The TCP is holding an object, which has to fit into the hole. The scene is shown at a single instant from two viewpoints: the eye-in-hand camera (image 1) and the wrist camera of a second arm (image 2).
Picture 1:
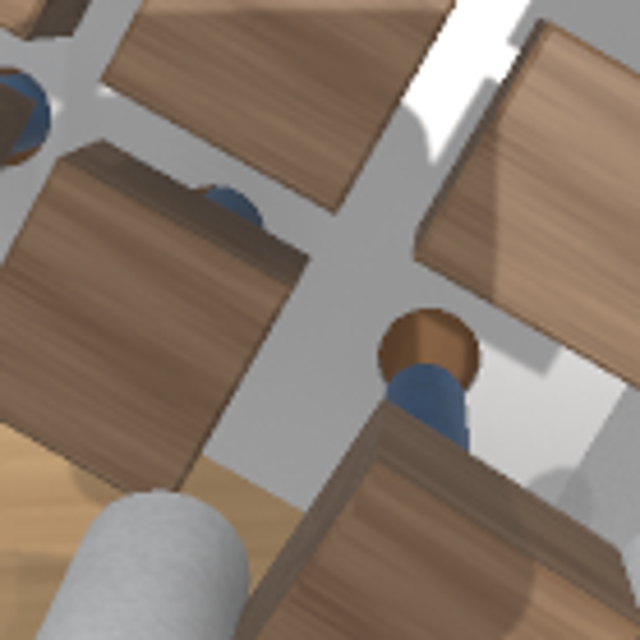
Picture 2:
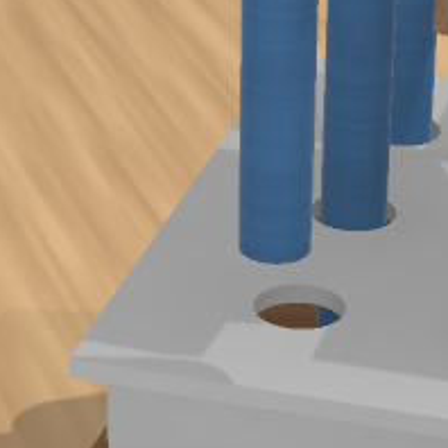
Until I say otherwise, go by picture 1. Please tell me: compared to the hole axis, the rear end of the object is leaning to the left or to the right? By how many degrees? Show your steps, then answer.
Tip at (424, 404)
50 mm back along its center line: (424, 559)
If it were straight, that would be at (412, 556)
The difference has a component of 11.4 px to the right
At about 14.12 px/mm, that's 11.4 / 14.12 = 0.8 mm
Its rear end leans asin(0.8 / 50) = 1° that way, so its tip points to the left
Final answer: 1 deg right
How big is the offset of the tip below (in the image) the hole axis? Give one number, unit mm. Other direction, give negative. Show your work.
Tip at (424, 404), hole at (429, 358)
Gap along the axis ≈ 7.8 mm
Pushed straight in, it lands at (425, 387)
Its miss has a component of 28.5 px toward the bottom of the picture
Scale that way ≈ 9.7 px/mm
Offset = 28.5 / 9.7 = 2.9 mm
Final answer: 2.9
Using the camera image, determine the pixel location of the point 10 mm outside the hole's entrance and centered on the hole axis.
(427, 379)
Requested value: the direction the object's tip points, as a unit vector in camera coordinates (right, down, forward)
[0.06, -0.21, 0.98]
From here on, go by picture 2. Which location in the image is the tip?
(274, 246)
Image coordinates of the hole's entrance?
(299, 306)
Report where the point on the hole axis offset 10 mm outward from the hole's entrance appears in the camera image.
(301, 228)
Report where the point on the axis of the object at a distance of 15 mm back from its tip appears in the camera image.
(277, 124)
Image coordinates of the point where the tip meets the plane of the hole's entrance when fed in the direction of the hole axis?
(273, 307)
